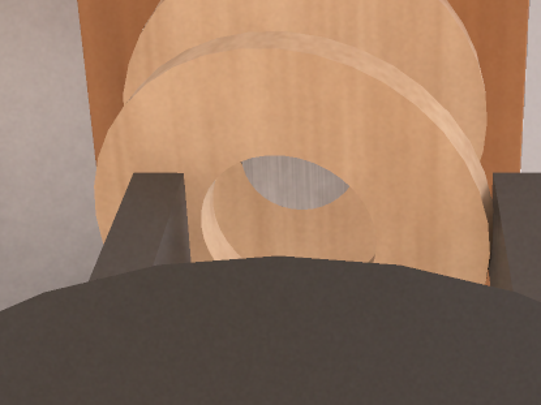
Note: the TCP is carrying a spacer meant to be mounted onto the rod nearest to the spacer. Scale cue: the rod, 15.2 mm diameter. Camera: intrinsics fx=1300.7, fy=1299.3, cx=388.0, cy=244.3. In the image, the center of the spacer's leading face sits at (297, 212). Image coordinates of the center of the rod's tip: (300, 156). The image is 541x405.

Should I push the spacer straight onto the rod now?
No. Tilt the spacer's back end 10 degrees to the right and 8 degrees nearer to the camera, pivoting on its leading end. Move the spacer 0.0044 m nearer to the camera. Then slide it straight on.
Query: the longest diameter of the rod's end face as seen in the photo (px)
118 px
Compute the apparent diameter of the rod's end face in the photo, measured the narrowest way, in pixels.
107 px
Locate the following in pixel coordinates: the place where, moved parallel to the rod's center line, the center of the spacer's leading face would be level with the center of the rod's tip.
(301, 188)
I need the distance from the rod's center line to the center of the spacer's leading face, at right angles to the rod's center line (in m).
0.0044 m
